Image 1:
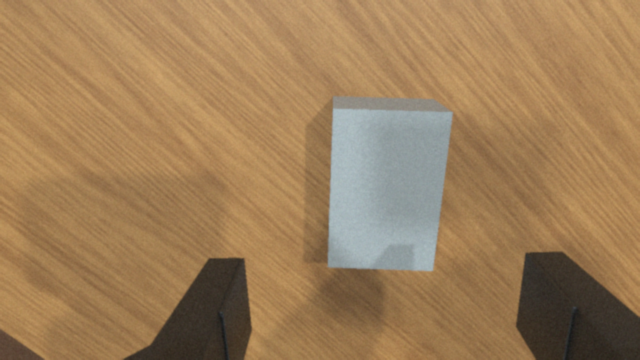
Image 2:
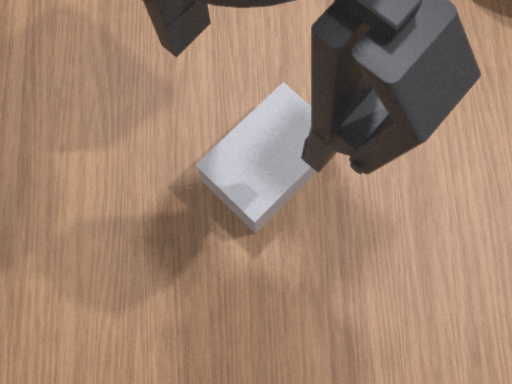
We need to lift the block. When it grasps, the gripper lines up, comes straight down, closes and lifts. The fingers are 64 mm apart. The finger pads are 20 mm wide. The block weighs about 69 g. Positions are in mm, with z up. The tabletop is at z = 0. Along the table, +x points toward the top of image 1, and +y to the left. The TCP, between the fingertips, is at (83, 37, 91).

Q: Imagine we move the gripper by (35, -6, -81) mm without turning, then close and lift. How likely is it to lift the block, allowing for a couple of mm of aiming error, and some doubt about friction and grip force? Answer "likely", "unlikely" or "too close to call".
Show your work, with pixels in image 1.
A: Open fingertips: (297, 97) and (463, 92)
Their height above the table: 10 mm
Way in: clear.
The fingers overlap it by 20 mm from their tips.
Width at the pads: 40 mm
Once gripped, the pads press on it head-on.
Weight: about 69 g
Center of mass: (381, 181), 30 mm horizontally from the middle of where it's gripped
The pads can hold that.
Answer: likely

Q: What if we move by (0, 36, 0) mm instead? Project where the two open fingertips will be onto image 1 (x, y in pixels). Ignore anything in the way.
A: (99, 292) and (364, 288)
